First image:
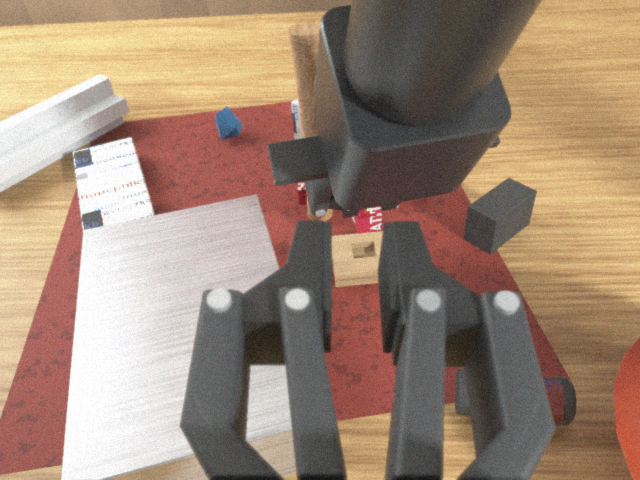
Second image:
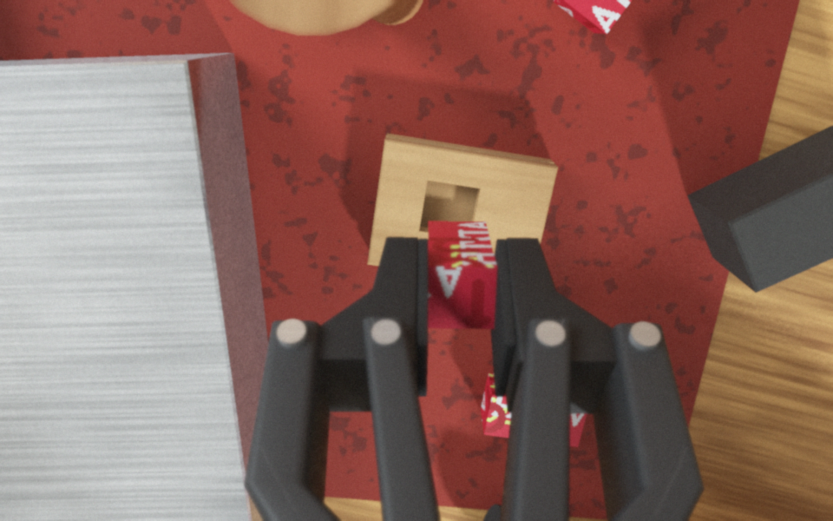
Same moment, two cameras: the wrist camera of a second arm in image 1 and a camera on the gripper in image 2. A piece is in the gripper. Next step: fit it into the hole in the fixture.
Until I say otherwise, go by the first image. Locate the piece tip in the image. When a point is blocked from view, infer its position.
[366, 224]
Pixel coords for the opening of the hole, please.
[363, 249]
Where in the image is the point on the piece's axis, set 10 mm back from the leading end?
[366, 210]
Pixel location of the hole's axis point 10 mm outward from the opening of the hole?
[363, 236]
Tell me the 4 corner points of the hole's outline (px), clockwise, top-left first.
[351, 243], [373, 240], [377, 256], [353, 258]
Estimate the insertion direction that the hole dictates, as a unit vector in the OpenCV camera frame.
[0.06, 0.75, 0.66]
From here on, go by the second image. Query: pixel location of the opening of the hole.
[449, 210]
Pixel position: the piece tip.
[456, 248]
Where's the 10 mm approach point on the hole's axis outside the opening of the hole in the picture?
[450, 221]
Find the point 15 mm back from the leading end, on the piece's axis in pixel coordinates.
[459, 274]
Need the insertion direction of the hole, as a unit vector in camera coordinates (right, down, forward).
[0.01, -0.33, 0.94]
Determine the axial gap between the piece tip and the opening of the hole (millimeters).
20.8
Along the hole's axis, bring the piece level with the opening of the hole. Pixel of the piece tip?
[452, 221]
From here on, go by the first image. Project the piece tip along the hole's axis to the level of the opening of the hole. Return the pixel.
[366, 252]
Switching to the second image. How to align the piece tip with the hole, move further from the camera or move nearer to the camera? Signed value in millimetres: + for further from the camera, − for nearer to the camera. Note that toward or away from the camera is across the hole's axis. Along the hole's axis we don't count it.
-3.1
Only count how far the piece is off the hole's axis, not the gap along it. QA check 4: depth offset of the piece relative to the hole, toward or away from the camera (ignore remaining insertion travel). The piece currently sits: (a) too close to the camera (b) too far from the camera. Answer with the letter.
b
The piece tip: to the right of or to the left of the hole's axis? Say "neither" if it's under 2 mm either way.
neither
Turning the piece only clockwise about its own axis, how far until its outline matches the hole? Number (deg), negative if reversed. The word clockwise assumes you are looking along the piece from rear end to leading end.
9
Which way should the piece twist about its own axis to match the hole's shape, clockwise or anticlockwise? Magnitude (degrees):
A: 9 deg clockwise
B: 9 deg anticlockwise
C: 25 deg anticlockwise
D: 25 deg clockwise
A
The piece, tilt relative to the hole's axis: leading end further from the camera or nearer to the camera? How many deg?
2 deg nearer
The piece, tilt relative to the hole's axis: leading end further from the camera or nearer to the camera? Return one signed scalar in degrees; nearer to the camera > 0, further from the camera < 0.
2
